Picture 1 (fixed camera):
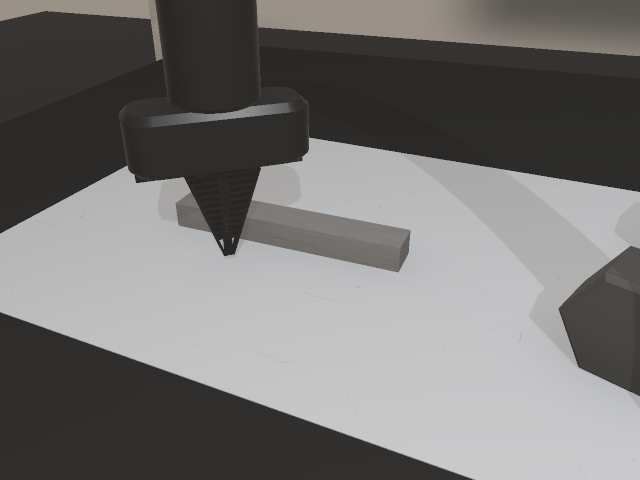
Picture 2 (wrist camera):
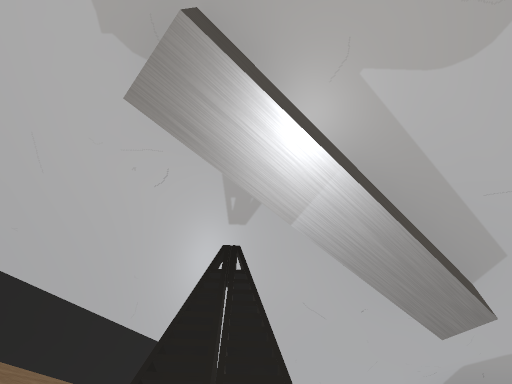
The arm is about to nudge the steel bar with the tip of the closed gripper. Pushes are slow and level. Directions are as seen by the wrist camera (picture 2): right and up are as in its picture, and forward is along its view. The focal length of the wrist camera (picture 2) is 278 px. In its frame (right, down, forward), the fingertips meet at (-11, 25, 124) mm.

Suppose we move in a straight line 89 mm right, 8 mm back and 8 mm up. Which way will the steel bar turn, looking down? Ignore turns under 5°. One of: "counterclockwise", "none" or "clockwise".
counterclockwise

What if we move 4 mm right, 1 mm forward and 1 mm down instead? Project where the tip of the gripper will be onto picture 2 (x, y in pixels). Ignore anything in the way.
(241, 249)
